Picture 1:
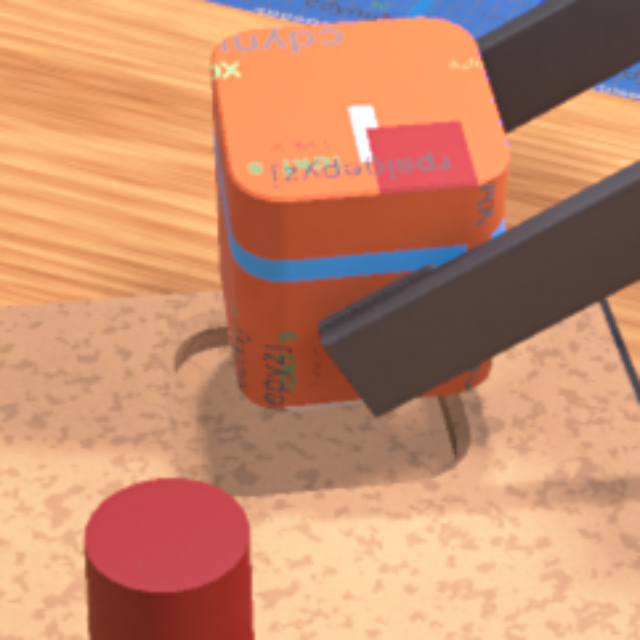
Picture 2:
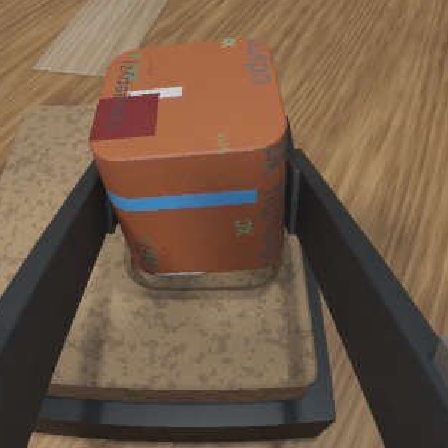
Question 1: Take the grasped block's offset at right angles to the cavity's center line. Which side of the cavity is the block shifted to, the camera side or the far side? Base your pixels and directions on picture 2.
The camera side, 6.3 mm.
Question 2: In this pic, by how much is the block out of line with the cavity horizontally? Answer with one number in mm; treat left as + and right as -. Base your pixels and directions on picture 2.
-1.3 mm
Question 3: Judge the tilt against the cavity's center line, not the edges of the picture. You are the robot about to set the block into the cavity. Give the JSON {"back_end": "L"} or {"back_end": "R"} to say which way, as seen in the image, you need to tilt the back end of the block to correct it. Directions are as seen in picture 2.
{"back_end": "R"}
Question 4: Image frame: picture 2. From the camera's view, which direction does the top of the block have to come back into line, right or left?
Right
